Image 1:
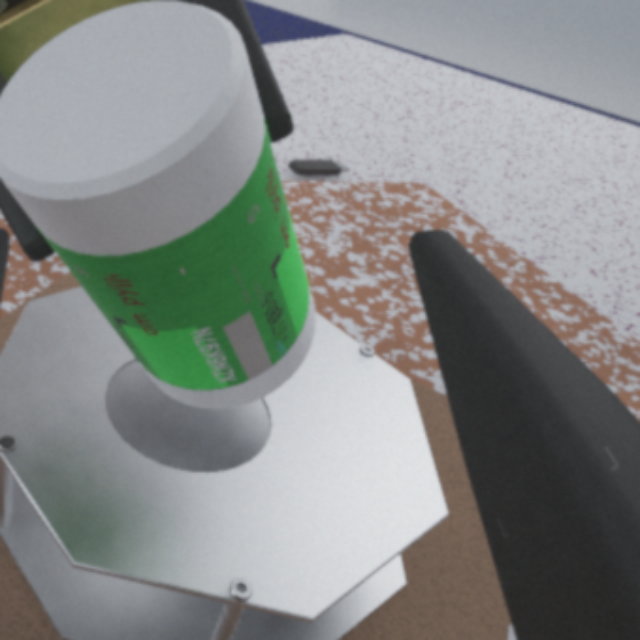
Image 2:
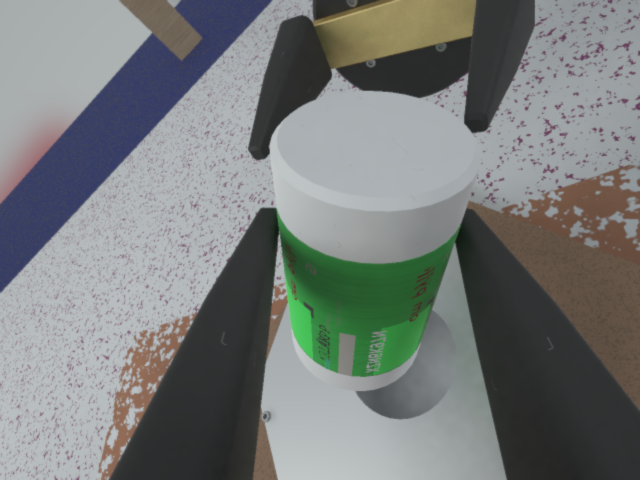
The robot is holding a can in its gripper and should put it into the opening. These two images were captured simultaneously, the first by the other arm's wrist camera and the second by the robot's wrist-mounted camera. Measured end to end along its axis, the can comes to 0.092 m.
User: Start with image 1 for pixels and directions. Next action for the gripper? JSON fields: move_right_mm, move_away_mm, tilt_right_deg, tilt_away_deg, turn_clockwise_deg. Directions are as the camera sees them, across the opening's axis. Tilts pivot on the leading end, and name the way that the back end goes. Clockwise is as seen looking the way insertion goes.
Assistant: {"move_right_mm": -5.0, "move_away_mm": 0.9, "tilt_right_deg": 21, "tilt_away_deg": 28, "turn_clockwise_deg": 0}
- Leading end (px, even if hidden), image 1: [225, 328]
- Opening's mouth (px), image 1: [188, 405]
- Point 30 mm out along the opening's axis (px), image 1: [206, 333]
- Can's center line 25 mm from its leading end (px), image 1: [202, 281]
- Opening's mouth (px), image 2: [397, 356]
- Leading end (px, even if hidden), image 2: [355, 331]
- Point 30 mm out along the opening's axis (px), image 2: [368, 339]
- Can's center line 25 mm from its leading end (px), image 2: [358, 295]
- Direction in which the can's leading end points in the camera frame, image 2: [0.01, 0.70, 0.72]
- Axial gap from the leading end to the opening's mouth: 34.0 mm
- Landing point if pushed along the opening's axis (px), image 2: [389, 350]
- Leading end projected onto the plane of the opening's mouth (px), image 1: [203, 411]
